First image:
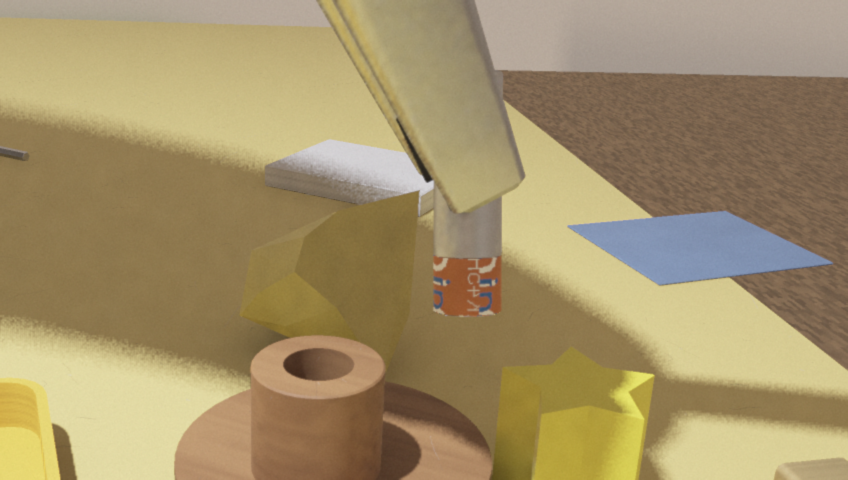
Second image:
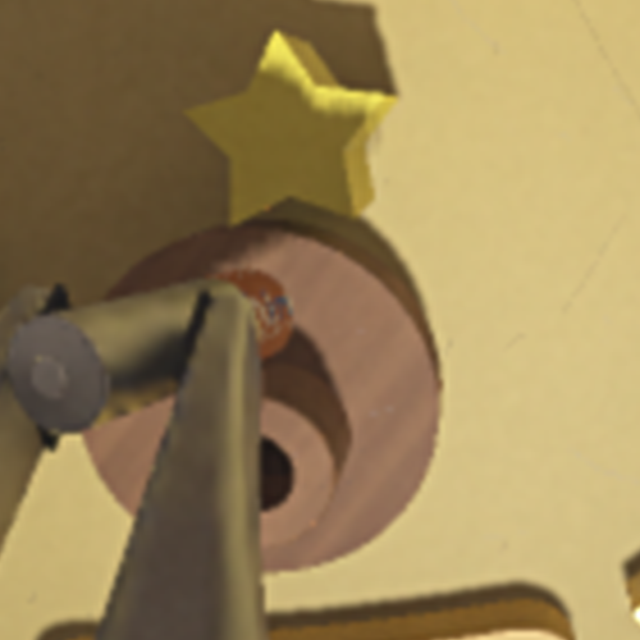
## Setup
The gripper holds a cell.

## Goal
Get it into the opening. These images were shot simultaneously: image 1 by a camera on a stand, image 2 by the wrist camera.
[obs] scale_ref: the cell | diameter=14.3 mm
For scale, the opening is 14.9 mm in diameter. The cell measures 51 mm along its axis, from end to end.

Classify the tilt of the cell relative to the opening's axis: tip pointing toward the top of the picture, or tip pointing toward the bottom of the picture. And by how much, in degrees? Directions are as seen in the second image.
0 degrees

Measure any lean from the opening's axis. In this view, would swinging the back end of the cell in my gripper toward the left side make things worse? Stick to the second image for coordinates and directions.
Yes

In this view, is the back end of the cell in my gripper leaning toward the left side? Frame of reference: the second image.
Yes

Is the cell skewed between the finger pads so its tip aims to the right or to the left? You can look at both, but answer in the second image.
right

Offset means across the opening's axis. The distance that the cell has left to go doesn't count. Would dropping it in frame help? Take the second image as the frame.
Yes
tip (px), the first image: (467, 311)
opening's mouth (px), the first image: (318, 364)
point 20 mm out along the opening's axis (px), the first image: (320, 275)
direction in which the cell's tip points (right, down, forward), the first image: [0.00, 1.00, 0.09]
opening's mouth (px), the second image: (250, 473)
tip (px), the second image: (251, 313)
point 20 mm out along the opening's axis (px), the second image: (224, 514)
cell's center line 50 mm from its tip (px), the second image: (53, 376)
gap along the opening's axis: 11.9 mm
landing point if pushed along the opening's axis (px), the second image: (266, 300)
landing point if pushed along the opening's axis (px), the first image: (463, 362)
